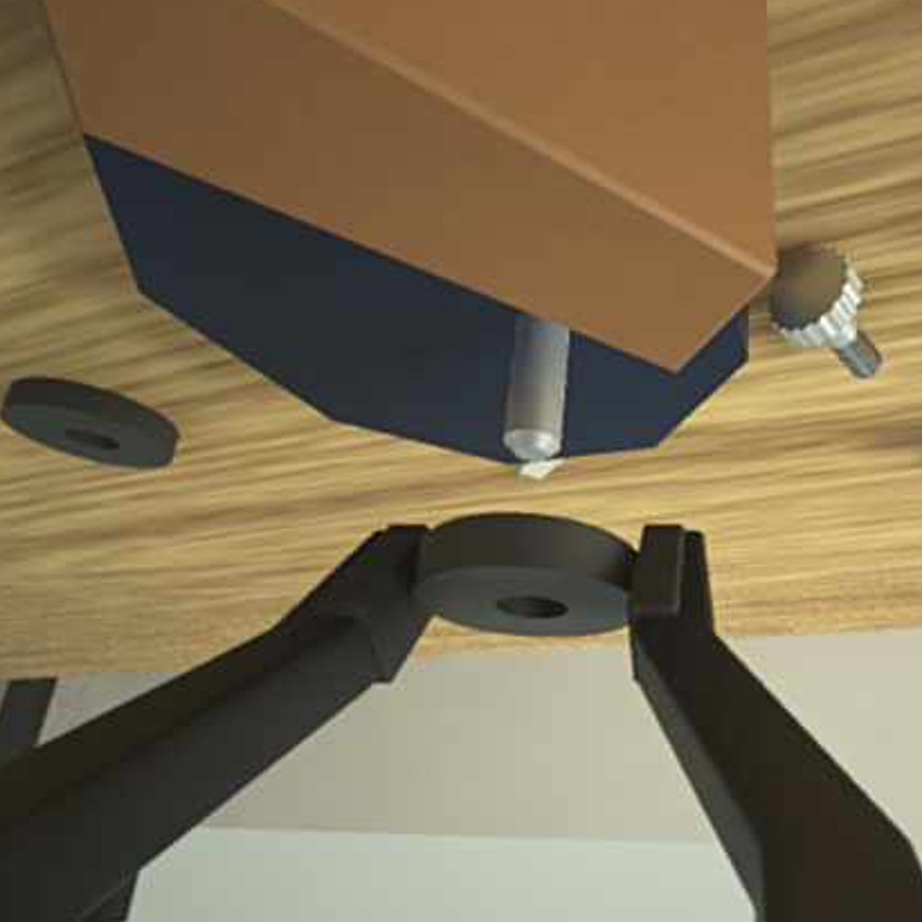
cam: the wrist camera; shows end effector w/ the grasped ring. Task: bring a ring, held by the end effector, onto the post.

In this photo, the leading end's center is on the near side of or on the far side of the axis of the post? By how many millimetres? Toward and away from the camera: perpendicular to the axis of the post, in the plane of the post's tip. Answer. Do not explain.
Far side, 5.0 mm
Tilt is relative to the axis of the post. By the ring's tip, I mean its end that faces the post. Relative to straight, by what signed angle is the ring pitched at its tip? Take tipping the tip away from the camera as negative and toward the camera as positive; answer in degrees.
-4°
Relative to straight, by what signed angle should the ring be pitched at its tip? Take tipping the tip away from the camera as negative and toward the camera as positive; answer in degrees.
+4°
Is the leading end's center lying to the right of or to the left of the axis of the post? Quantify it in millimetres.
Right, 2.7 mm
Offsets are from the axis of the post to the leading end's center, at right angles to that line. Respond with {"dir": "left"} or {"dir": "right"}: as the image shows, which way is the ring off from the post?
{"dir": "right"}
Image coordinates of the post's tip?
(531, 453)
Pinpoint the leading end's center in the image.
(536, 560)
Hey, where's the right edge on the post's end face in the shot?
(547, 456)
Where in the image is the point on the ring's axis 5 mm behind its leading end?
(534, 586)
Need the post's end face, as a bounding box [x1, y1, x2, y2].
[514, 445, 547, 461]
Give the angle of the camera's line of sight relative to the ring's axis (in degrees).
68°
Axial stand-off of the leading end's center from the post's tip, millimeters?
18.2 mm
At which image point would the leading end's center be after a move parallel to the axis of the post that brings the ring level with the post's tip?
(545, 468)
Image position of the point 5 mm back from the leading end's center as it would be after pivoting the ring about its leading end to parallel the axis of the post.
(534, 587)
